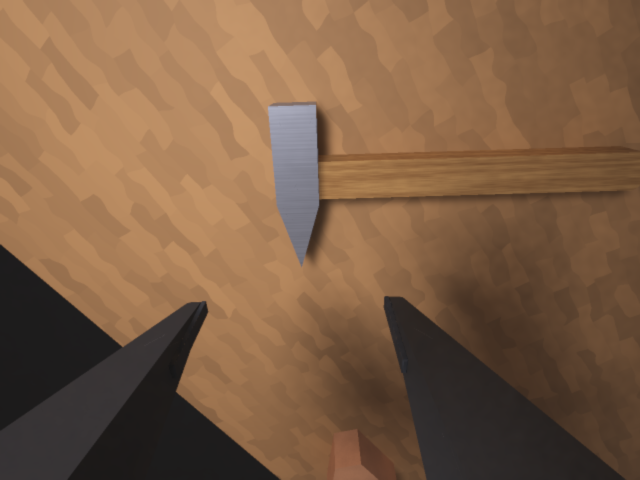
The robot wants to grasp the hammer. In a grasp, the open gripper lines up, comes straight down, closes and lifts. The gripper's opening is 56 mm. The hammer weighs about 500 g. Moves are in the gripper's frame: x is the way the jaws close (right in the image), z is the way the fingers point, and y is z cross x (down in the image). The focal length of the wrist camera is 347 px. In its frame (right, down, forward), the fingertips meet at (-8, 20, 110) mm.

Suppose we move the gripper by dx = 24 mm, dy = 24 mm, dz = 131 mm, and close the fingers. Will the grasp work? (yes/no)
no

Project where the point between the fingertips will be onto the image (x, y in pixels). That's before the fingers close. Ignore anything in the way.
(344, 217)

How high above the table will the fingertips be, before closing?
10 mm

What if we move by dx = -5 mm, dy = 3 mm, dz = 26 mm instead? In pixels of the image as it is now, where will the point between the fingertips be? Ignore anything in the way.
(287, 270)
